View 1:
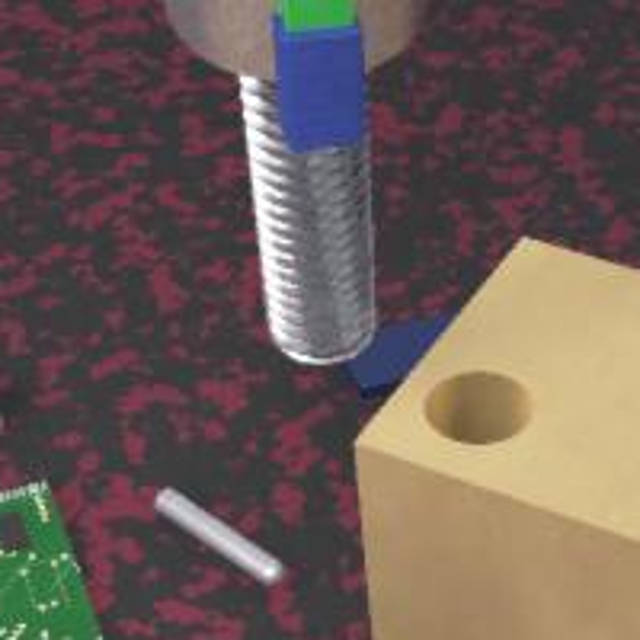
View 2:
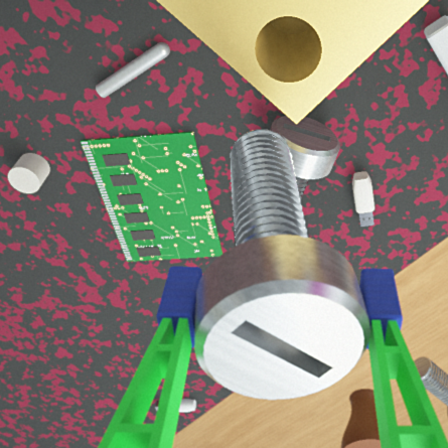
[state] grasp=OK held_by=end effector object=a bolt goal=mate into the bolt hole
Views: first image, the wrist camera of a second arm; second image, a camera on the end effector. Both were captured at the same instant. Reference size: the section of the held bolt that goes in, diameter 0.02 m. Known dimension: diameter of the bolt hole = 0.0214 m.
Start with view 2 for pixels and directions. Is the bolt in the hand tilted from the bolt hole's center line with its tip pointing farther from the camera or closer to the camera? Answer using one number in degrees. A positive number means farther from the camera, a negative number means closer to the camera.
1.1
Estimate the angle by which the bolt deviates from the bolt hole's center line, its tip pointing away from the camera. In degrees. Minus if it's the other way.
1.1
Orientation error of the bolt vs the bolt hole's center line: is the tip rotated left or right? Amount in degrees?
Left, 7.7°
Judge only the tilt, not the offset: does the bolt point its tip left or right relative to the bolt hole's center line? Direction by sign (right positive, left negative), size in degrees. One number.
-7.7
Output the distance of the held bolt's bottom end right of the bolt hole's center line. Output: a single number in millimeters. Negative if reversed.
-5
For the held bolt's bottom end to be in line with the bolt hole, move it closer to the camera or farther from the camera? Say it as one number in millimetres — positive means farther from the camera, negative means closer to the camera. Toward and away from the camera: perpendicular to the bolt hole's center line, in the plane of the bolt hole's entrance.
-28
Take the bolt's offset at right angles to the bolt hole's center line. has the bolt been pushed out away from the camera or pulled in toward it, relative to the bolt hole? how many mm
pushed out away from the camera, 28 mm
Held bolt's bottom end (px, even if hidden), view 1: (322, 328)
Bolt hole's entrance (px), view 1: (479, 407)
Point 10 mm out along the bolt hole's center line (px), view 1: (478, 365)
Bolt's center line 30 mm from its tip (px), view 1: (312, 196)
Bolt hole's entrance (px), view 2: (288, 50)
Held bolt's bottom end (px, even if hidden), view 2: (260, 155)
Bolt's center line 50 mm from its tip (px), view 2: (272, 254)
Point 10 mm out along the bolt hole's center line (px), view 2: (287, 62)
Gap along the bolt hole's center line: 18 mm
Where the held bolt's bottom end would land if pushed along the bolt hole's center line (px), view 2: (264, 128)
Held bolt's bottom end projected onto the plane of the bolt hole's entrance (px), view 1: (330, 406)
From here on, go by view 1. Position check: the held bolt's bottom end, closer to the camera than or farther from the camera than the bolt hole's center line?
Farther
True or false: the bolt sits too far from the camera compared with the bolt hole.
True
